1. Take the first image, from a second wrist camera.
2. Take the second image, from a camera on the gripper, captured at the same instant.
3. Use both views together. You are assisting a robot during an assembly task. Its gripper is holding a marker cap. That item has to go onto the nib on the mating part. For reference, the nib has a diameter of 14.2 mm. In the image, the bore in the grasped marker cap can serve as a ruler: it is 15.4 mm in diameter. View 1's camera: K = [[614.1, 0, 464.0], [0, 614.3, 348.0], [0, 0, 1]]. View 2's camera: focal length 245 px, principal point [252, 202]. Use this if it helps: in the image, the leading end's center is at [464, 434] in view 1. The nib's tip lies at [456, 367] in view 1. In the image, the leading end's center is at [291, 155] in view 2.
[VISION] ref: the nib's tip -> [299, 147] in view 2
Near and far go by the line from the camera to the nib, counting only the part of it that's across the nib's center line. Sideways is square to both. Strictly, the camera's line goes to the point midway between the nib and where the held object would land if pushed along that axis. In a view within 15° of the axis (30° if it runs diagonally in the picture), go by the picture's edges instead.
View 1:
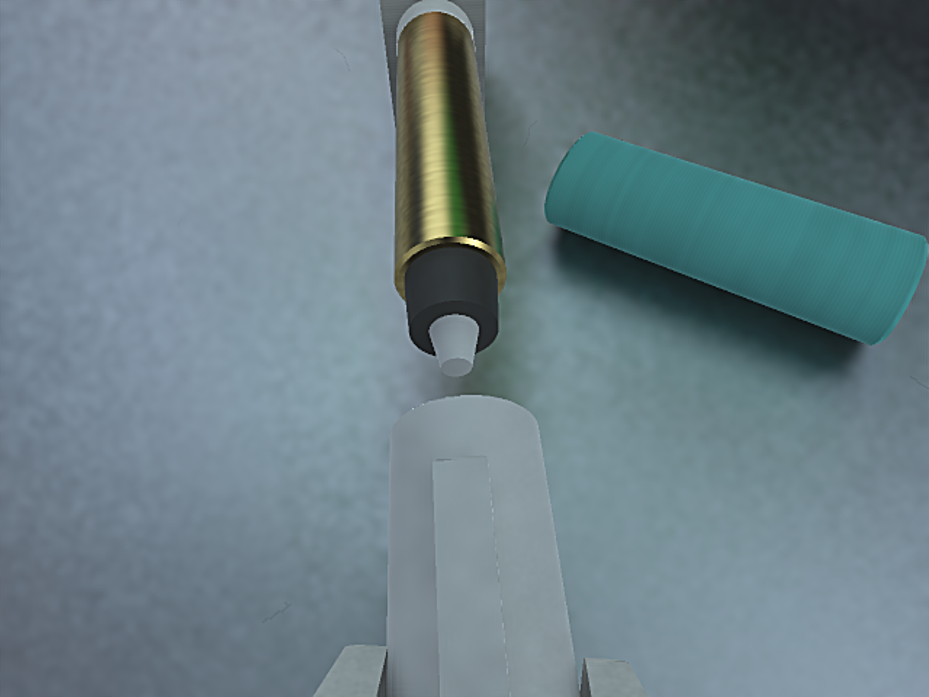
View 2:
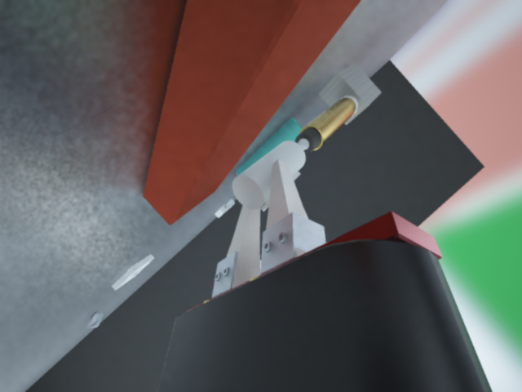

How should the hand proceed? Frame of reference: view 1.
It's lined up and straight, so guide it straight on.
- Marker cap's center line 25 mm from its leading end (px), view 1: [479, 654]
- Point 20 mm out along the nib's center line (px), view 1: [465, 507]
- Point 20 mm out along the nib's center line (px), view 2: [283, 161]
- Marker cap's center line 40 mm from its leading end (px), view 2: [252, 189]
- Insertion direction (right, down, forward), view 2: [0.56, -0.52, 0.64]
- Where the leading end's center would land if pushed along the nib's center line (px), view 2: [299, 148]
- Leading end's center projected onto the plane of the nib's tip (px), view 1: [459, 366]
